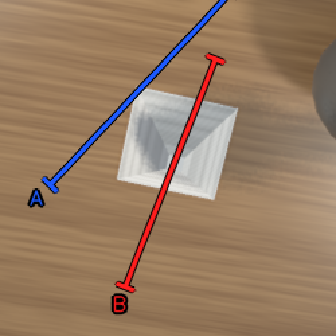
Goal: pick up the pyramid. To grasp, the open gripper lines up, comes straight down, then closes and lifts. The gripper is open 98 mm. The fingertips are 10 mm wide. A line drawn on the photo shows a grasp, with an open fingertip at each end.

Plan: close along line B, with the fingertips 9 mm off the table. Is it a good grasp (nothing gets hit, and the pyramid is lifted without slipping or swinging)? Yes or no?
No
